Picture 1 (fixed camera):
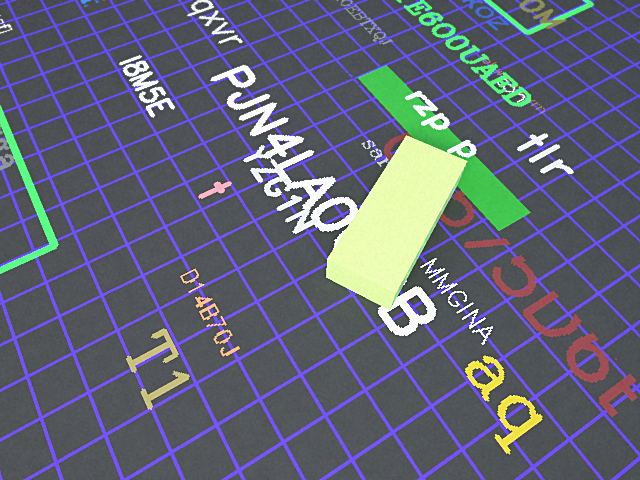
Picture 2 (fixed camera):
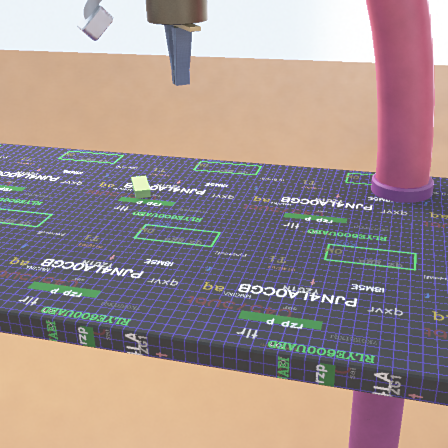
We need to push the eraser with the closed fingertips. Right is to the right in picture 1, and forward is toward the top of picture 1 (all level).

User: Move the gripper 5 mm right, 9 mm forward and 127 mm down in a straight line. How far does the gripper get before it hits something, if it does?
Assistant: All the way
